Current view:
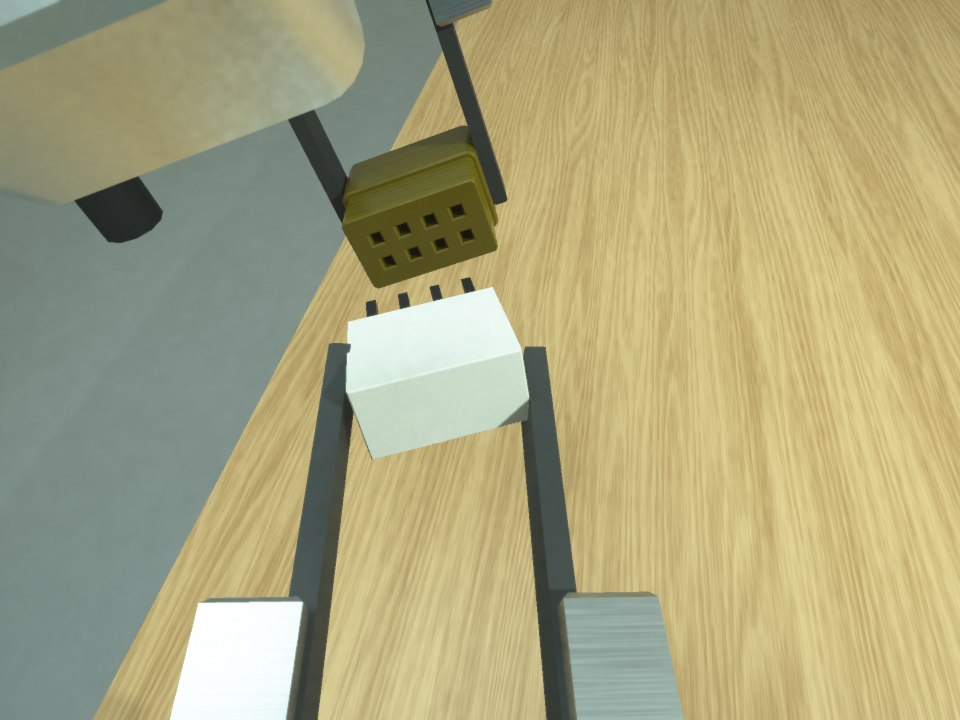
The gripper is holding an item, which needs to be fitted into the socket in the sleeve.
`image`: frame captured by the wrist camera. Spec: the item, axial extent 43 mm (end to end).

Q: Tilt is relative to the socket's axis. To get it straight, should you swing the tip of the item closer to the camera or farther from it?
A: closer

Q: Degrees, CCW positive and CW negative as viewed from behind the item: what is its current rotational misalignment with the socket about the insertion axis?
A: -9°

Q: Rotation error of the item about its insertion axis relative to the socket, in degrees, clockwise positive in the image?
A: +9

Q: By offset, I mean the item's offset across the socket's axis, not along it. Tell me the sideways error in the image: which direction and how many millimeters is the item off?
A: Right, 0.7 mm

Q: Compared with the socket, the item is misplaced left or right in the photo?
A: Right

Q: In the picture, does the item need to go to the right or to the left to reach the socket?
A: It needs to go to the left.

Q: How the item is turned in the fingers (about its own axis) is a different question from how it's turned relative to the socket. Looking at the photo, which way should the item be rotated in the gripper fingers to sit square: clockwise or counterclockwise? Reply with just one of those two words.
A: clockwise

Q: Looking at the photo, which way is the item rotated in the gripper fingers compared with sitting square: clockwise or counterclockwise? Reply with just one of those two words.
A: counterclockwise

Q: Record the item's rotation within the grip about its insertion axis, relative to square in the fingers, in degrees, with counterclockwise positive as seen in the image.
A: +13°

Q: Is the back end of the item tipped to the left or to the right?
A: right

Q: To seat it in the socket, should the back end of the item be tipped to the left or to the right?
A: left

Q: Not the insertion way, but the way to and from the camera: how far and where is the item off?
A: 4.7 mm too far from the camera

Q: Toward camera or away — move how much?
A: 4.7 mm toward the camera.

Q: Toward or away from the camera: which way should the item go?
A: Toward the camera
